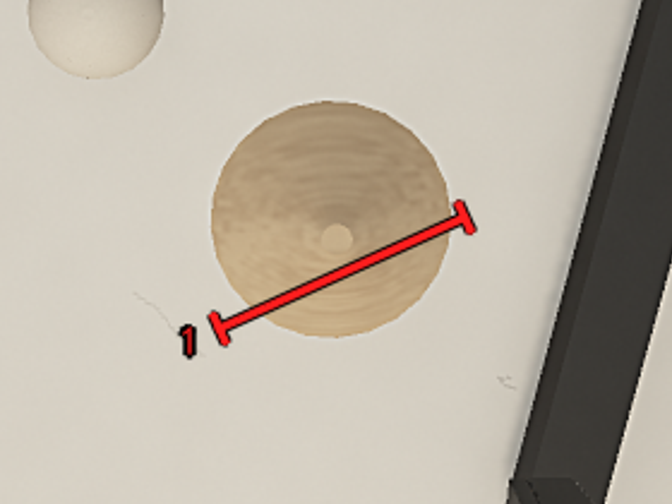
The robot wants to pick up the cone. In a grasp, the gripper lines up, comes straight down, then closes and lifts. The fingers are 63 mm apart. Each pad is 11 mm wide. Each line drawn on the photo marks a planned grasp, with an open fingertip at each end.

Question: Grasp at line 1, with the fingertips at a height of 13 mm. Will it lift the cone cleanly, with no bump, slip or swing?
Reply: No.
